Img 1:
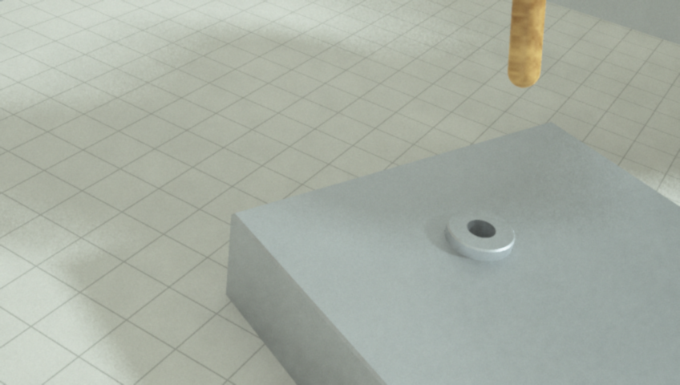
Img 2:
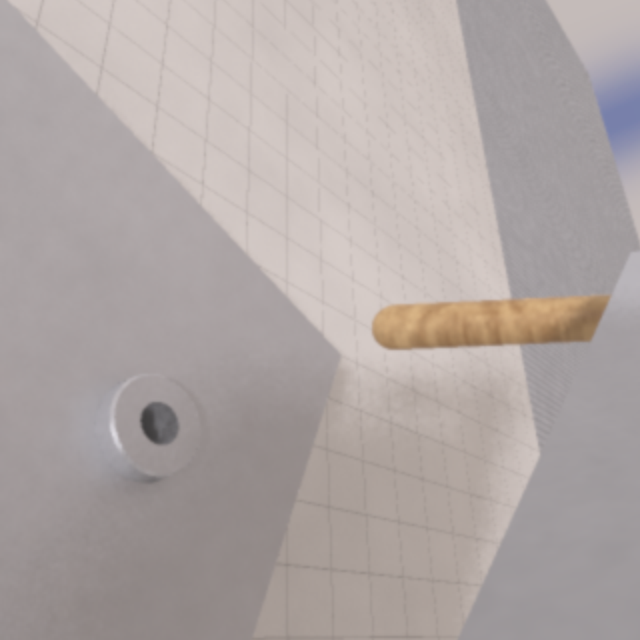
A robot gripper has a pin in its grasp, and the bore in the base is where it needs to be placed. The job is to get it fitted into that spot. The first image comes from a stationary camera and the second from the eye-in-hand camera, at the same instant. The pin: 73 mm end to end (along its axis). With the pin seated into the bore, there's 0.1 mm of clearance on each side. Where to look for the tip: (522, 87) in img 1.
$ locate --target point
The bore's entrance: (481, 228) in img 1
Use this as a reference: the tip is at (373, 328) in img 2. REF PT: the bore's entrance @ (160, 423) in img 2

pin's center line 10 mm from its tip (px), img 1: (526, 39)
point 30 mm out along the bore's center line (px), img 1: (512, 121)
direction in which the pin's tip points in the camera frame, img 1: [-0.01, 0.96, 0.27]
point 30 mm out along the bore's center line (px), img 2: (323, 357)
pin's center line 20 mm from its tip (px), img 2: (505, 322)
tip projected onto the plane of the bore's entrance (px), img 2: (158, 415)
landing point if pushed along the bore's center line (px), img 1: (481, 231)
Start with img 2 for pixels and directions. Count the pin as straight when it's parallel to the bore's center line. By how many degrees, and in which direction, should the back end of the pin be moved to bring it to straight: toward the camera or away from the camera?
6°, toward the camera
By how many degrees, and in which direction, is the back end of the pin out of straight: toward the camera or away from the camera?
6°, away from the camera
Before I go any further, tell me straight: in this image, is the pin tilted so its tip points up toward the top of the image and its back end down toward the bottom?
Yes
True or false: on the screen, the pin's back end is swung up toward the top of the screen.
False
